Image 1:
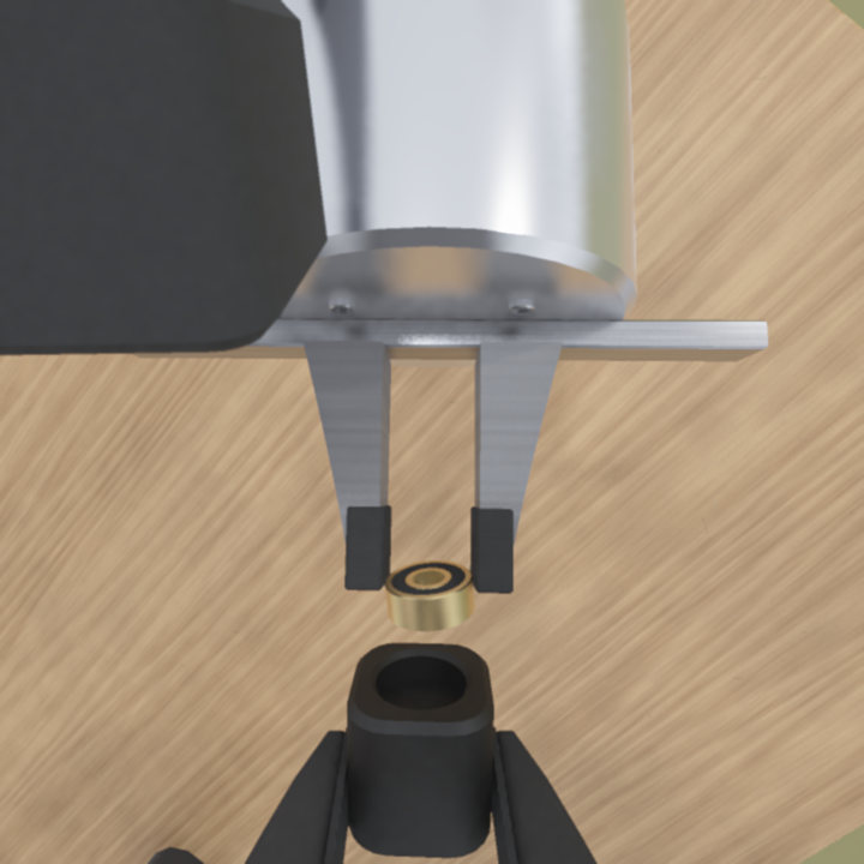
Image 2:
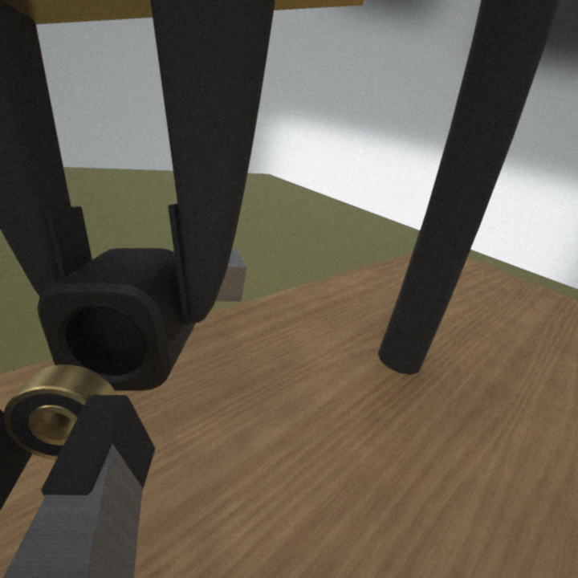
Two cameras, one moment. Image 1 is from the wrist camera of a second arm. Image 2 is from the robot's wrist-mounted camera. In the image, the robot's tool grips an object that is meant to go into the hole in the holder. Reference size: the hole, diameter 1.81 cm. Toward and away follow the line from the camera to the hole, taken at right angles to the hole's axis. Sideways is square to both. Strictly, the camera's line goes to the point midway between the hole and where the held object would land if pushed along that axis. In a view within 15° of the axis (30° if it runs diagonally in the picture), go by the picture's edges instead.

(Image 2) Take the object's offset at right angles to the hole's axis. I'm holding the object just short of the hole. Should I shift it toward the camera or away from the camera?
I should shift it toward the camera.
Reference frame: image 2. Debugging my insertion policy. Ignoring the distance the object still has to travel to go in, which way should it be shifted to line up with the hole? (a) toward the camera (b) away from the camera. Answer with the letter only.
a
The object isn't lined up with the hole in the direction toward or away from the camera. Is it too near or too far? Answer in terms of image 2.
Too far
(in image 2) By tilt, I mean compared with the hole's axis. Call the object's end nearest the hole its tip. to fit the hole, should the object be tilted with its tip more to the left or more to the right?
right
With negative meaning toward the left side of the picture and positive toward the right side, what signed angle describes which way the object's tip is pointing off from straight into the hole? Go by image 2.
-4°
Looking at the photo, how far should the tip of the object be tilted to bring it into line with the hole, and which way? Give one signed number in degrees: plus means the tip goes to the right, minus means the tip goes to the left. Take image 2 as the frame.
4°
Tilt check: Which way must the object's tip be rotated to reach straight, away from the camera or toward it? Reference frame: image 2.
The tip must be rotated 4° toward the camera.
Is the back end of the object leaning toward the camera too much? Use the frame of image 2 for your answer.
Yes
